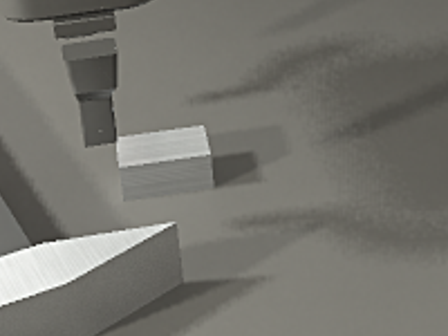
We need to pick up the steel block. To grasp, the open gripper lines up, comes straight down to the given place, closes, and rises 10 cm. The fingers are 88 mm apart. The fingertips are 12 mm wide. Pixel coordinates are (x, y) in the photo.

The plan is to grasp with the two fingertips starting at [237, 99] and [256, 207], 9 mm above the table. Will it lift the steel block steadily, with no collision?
No
